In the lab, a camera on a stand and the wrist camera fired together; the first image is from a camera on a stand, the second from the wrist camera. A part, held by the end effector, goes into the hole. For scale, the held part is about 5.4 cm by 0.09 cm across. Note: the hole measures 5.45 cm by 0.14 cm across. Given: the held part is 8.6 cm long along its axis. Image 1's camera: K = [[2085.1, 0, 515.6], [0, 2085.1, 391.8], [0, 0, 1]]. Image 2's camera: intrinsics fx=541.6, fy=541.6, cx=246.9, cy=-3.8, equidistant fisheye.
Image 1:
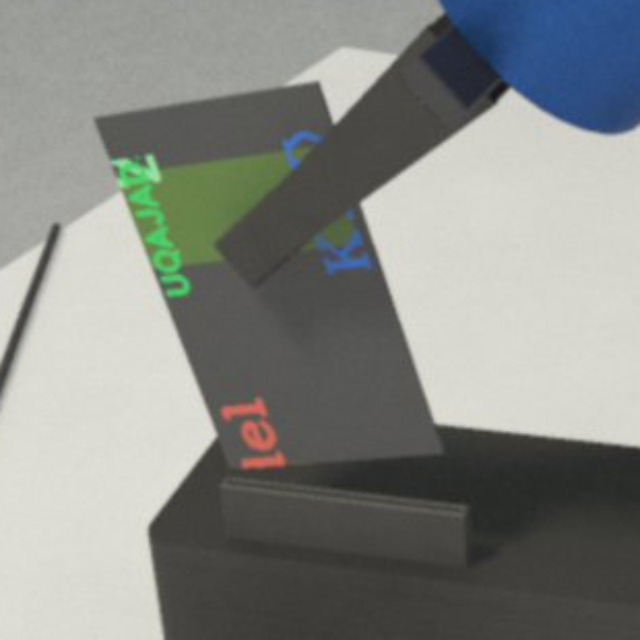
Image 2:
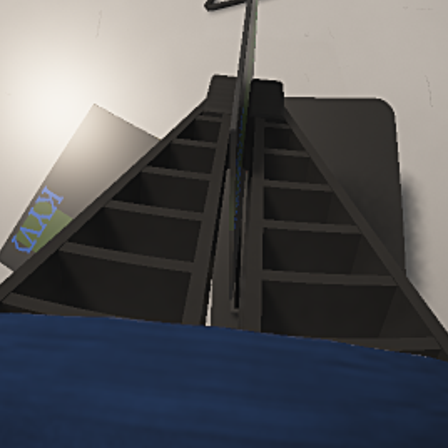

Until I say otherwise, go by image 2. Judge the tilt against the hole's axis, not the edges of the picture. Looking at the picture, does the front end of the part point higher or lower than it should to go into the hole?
lower
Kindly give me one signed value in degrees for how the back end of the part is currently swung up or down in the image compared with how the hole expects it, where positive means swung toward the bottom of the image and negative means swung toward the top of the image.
-14°
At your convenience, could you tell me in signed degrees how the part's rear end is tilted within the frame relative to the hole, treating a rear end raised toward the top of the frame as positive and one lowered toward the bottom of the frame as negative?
+14°
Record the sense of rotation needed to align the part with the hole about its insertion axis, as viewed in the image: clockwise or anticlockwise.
anticlockwise
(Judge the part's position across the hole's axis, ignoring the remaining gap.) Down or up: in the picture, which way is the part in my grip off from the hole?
up
